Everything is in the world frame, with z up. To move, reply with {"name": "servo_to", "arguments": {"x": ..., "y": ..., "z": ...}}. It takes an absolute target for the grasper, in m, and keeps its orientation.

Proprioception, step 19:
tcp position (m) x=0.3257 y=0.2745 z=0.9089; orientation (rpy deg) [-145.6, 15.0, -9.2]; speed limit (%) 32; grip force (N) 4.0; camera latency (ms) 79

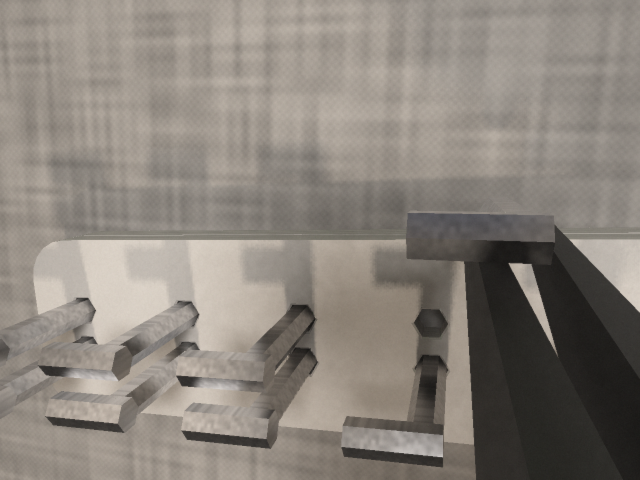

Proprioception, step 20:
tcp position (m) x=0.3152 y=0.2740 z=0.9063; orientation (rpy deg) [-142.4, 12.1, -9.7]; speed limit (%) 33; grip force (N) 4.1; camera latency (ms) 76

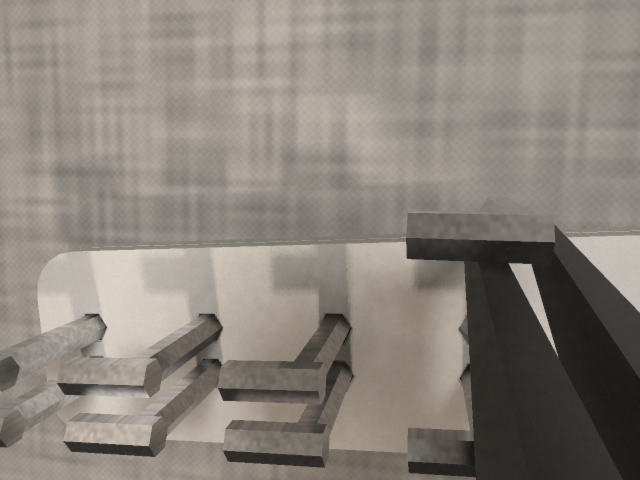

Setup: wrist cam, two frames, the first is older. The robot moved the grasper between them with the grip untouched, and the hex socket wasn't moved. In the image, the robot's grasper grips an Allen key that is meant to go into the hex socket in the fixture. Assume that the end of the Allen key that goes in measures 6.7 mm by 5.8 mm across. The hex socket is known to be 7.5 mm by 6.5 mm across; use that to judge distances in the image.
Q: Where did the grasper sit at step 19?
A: x=0.3257 y=0.2745 z=0.9089
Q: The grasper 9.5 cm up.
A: {"name": "servo_to", "arguments": {"x": 0.3152, "y": 0.2740, "z": 1.0013}}
